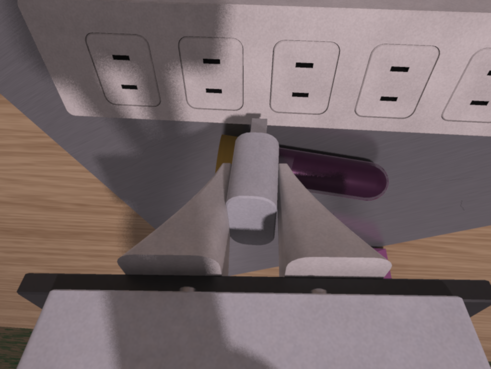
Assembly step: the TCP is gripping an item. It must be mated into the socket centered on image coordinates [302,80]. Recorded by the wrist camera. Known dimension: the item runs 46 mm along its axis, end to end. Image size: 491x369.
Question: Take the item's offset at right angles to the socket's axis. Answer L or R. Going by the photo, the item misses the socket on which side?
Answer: L

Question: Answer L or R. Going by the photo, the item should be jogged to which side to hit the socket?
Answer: R

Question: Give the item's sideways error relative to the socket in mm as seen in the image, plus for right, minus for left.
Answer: -18 mm

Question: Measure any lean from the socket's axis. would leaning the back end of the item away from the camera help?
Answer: no

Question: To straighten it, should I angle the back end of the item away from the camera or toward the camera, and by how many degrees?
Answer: Toward the camera, 6 degrees

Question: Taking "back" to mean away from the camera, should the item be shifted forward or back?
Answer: forward

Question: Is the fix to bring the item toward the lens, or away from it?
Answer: Toward the lens, 18 mm.
